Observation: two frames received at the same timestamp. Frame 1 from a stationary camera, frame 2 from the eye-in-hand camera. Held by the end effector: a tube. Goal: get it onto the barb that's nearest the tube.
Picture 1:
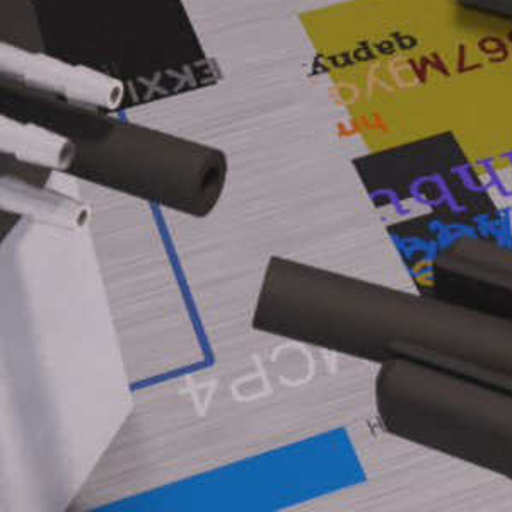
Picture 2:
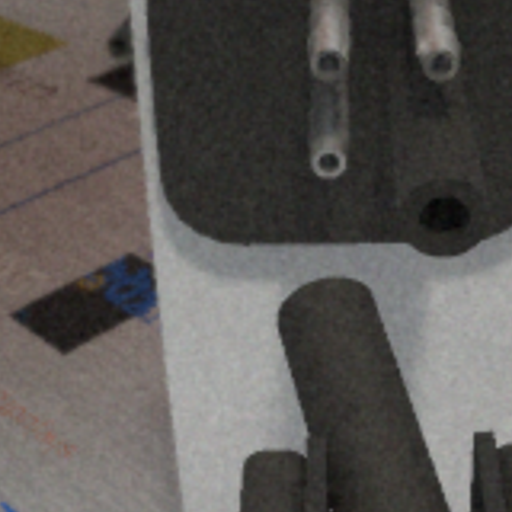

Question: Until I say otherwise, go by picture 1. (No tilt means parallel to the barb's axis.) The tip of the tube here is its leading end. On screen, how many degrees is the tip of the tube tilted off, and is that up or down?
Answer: 3°, down
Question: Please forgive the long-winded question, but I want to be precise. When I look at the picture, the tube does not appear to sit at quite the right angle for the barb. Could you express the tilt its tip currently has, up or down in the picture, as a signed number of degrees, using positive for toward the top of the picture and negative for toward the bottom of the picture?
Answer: -3°
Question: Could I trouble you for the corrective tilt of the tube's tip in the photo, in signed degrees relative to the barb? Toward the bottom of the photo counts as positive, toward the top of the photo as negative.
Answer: -3°
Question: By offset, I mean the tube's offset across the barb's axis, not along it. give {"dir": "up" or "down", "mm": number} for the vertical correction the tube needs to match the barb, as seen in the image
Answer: {"dir": "up", "mm": 1.5}
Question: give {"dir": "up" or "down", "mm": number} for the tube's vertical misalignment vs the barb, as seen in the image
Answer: {"dir": "down", "mm": 1.5}
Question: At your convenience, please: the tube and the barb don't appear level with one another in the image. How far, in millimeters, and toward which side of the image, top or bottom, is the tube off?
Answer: Toward the bottom, 1.5 mm
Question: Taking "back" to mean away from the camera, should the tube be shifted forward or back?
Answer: forward
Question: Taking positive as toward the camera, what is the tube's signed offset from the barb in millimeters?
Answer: -1.5 mm
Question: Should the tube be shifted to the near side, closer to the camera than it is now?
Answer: Yes
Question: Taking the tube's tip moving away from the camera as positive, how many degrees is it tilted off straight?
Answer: -19°
